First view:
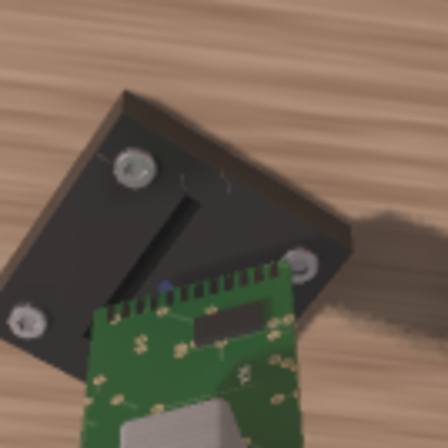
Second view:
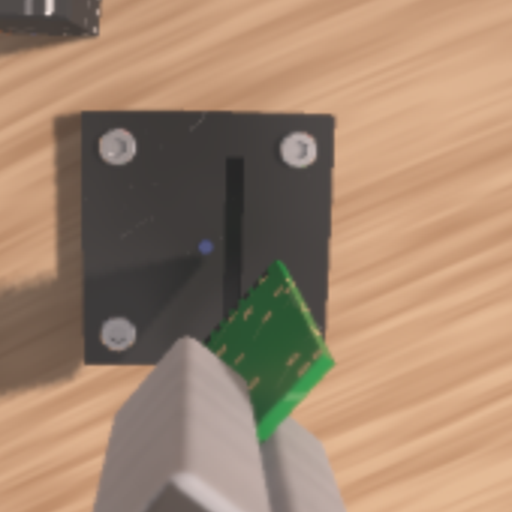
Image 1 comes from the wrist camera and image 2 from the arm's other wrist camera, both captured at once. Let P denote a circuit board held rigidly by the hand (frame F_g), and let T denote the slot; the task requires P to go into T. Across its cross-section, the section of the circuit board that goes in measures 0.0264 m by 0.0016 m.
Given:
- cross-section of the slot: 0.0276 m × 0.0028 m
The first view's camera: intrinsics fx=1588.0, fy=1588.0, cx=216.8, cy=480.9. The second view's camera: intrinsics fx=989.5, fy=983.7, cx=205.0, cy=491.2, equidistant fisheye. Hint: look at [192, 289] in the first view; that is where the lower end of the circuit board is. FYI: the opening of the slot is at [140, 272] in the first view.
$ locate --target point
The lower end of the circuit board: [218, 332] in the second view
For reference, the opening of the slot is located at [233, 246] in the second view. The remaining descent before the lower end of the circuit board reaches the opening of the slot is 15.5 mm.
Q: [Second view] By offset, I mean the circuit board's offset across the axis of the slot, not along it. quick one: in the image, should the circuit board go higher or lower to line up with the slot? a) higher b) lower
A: a
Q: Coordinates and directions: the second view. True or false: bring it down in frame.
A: False
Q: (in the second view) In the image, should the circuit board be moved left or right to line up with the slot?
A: Right
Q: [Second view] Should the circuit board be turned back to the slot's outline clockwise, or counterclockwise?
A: counterclockwise
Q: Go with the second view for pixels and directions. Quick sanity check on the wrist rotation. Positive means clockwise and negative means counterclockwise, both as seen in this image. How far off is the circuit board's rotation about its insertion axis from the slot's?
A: 39°
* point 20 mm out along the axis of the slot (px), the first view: [134, 351]
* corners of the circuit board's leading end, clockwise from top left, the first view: [94, 309], [288, 257], [291, 268], [98, 319]
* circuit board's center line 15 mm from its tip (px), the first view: [190, 353]
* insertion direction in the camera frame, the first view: [0.00, -0.62, 0.78]
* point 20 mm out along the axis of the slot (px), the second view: [239, 269]
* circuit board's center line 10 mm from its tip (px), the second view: [220, 350]
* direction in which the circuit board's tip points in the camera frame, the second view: [-0.01, -0.39, 0.92]
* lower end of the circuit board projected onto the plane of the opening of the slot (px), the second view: [215, 308]
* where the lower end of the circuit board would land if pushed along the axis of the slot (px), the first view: [193, 229]
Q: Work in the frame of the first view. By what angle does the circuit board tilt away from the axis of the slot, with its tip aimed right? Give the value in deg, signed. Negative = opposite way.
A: 0
